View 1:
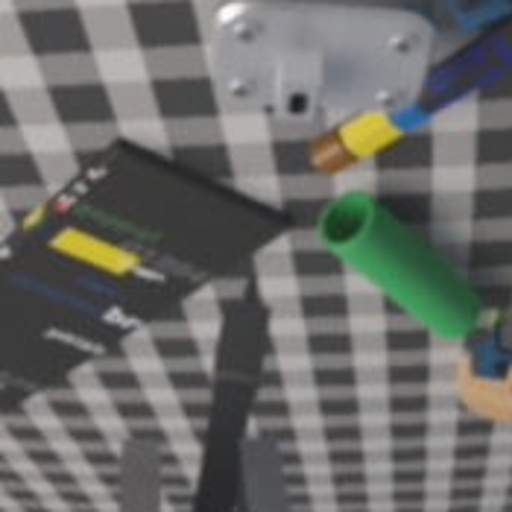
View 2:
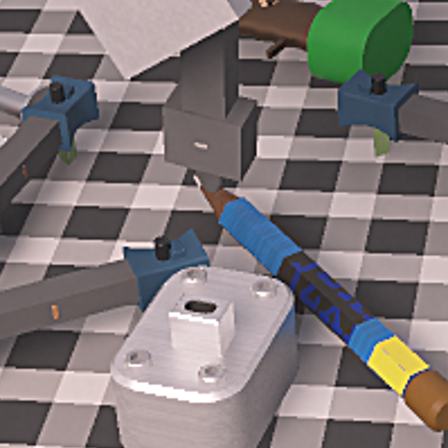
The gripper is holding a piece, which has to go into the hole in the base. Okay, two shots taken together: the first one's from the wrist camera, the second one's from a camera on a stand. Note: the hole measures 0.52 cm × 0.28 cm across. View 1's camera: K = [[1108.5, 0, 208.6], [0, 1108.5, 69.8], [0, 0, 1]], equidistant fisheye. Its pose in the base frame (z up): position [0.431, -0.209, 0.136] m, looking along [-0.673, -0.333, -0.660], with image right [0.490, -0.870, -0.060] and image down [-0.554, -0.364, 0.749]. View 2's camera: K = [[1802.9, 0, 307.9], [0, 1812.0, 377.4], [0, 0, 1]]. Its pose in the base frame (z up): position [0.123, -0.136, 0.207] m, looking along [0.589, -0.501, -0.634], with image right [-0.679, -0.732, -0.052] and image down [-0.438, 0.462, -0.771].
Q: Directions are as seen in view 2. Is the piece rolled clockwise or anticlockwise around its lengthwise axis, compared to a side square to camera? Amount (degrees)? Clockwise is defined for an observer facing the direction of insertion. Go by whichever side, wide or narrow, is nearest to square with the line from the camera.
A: Hard to tell from this view: somewhere between 43.0° clockwise and 11.0° clockwise. I'd look again from closer, or from another side.
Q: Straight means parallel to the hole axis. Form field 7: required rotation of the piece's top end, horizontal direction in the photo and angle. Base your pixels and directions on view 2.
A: Left, 3.8°
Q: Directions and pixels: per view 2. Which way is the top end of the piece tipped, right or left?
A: It's tipped right.
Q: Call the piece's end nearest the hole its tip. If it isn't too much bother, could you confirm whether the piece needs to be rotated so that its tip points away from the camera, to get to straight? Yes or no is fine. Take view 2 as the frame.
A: No
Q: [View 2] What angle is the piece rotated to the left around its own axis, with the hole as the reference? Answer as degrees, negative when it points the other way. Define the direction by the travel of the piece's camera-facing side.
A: 0.0
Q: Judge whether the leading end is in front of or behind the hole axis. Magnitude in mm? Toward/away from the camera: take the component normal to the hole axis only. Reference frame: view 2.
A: 8.1 mm in front
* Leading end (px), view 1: [253, 279]
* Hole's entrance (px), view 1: [298, 104]
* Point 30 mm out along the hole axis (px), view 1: [295, 268]
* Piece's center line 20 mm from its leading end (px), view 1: [231, 408]
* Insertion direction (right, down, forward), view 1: [0.06, -0.75, 0.66]
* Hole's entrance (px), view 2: [200, 306]
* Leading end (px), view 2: [211, 189]
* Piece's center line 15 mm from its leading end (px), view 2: [210, 113]
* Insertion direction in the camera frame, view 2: [0.05, 0.77, 0.63]
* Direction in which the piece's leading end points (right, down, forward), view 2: [-0.03, 0.67, 0.74]
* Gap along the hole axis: 28.2 mm
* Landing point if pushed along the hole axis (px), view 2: [226, 333]
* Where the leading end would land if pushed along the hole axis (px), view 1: [259, 129]
